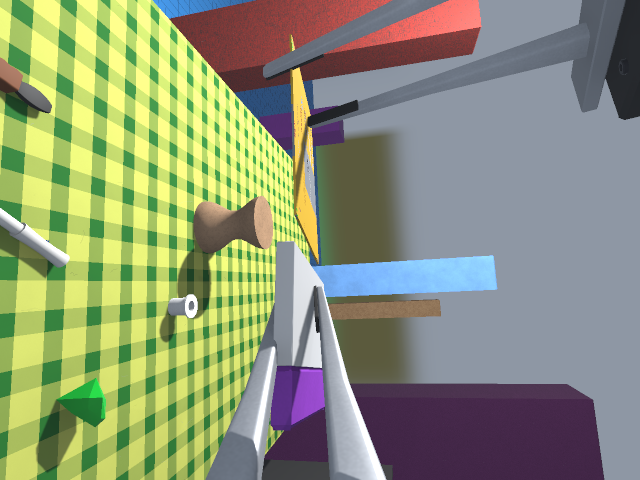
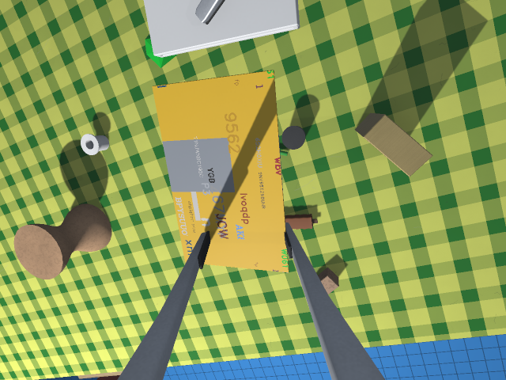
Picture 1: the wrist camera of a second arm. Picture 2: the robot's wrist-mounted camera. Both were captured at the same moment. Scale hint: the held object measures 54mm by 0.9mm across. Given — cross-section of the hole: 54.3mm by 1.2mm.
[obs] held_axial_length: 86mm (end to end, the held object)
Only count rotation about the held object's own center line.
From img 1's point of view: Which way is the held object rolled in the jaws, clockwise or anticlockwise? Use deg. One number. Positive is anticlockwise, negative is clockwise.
-20
